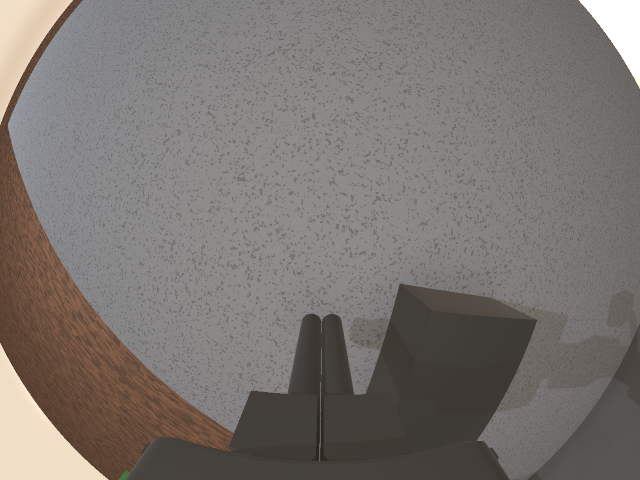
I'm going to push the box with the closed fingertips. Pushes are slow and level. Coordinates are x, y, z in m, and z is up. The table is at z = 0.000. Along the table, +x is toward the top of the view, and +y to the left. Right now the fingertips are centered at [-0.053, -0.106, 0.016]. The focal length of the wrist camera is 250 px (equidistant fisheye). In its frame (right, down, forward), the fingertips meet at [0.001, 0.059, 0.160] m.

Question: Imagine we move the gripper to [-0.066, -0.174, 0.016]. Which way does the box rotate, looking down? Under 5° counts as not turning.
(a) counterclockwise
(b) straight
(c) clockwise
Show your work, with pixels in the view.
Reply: The push goes from [321, 328] to [416, 340].
In the view, it goes mostly right.
The center of mass is at [443, 374]. Projected to the push's height, it's at [436, 365].
The push's line passes above the center of mass.
Pushing right, above the center of mass, turns it clockwise.
Answer: c
